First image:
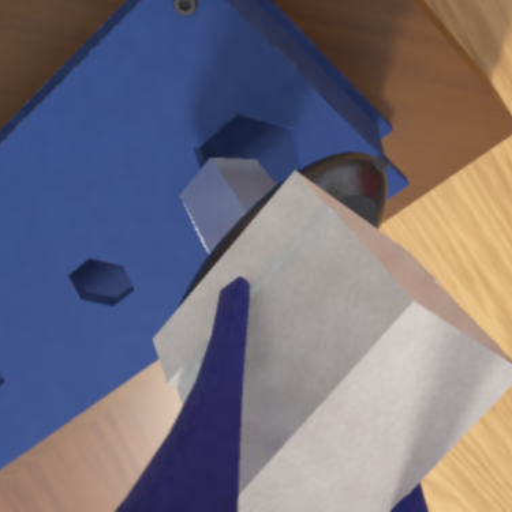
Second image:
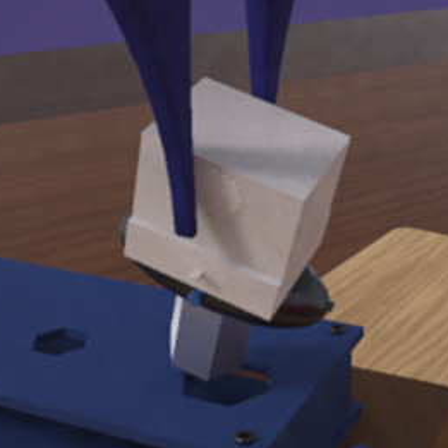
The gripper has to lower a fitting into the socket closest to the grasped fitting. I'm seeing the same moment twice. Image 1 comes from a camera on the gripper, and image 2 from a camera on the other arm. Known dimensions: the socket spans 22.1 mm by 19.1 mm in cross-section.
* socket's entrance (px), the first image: [251, 163]
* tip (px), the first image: [225, 193]
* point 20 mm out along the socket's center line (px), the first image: [246, 222]
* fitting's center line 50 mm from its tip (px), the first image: [334, 364]
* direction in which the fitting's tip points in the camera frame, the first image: [-0.37, -0.44, 0.82]
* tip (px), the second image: [205, 351]
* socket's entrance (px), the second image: [227, 379]
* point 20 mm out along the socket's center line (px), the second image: [224, 302]
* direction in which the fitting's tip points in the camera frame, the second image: [-0.22, 0.76, 0.62]
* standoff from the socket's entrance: 6 mm
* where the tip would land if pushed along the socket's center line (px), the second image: [206, 372]
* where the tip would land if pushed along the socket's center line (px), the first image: [227, 178]

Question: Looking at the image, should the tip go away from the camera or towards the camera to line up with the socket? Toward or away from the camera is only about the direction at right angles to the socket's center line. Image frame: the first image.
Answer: towards

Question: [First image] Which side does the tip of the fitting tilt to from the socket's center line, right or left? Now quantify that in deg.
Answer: left, 21°

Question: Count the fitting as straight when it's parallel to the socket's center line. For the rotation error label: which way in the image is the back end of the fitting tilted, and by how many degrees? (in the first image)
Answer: Right, 21°

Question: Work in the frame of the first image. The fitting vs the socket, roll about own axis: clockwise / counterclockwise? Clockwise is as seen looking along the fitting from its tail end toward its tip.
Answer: counterclockwise

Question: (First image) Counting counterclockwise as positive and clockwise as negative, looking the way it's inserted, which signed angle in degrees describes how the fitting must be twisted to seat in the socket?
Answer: -3°

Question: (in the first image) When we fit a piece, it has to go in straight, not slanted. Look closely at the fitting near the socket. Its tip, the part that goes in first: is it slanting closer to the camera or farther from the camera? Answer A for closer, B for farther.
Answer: B

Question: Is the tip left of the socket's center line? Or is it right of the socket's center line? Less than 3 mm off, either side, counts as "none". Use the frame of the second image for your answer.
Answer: left

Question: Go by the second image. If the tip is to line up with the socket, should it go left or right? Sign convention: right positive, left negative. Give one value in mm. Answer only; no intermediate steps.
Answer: +5
